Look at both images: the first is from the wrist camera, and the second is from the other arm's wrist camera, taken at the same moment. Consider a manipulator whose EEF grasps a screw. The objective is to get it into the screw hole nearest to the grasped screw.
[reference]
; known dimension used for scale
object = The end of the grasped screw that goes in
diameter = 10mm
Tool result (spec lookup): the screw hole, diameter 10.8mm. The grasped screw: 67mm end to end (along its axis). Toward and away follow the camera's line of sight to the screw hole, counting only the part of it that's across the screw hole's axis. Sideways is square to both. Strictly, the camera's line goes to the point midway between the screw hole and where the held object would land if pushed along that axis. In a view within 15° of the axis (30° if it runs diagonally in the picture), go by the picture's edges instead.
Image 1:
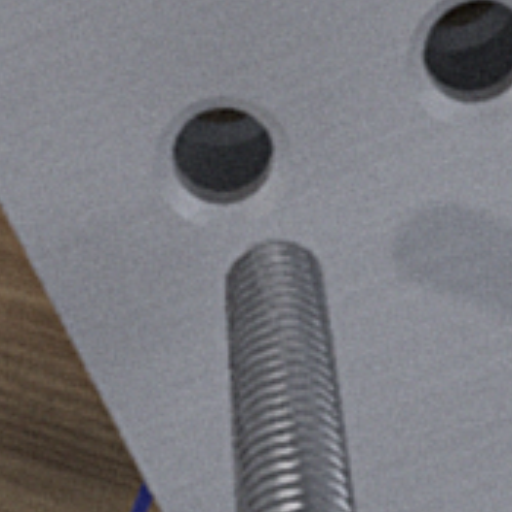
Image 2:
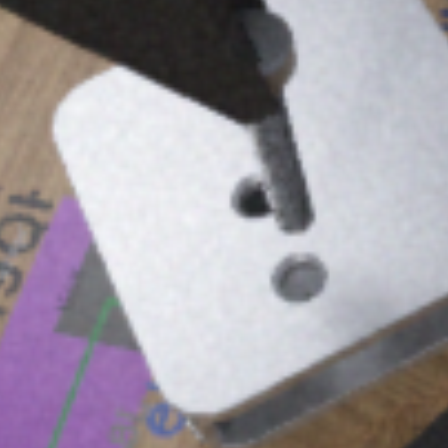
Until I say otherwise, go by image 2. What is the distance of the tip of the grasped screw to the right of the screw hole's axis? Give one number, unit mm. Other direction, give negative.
5.0
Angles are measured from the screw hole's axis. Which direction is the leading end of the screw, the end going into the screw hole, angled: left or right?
left
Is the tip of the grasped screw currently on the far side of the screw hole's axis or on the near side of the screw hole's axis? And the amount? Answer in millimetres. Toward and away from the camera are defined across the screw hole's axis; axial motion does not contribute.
3.4 mm to the far side
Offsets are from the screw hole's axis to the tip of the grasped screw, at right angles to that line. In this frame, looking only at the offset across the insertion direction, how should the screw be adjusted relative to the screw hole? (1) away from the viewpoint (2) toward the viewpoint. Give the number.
2
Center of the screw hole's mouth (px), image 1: (223, 164)
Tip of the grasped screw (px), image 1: (274, 280)
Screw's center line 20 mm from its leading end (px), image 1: (284, 392)
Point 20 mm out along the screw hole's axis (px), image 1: (224, 246)
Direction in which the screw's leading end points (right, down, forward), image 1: [0.01, -0.65, 0.76]
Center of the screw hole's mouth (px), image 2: (299, 277)
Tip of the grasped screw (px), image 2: (295, 218)
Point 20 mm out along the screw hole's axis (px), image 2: (281, 238)
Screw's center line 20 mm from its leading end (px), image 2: (281, 171)
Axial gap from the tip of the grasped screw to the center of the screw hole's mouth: 20.1 mm
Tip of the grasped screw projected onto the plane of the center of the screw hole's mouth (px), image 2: (312, 258)
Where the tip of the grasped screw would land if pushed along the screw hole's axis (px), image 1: (269, 195)
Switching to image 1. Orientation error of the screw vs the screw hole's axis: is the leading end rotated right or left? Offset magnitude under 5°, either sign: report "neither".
neither
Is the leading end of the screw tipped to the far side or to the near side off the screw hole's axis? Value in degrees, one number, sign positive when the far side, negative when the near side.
-4
